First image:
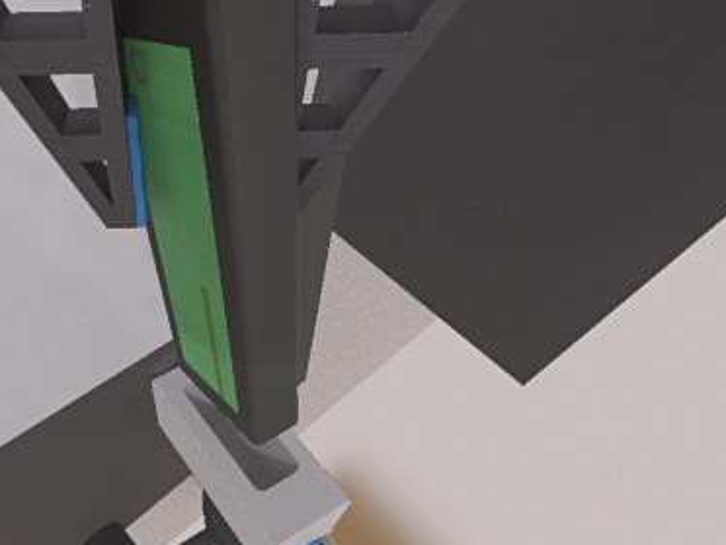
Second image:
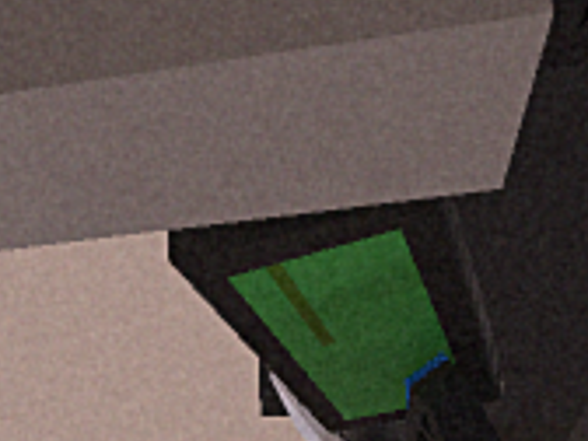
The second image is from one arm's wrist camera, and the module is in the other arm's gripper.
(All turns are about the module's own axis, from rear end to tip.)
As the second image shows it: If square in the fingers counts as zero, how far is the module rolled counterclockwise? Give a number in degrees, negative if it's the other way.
-30
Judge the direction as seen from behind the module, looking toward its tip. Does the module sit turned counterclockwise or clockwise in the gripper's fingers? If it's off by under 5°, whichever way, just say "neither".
Counterclockwise
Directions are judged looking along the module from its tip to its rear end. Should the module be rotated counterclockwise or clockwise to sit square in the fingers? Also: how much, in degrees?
Counterclockwise, 30°
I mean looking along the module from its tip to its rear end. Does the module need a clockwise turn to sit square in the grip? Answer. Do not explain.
No
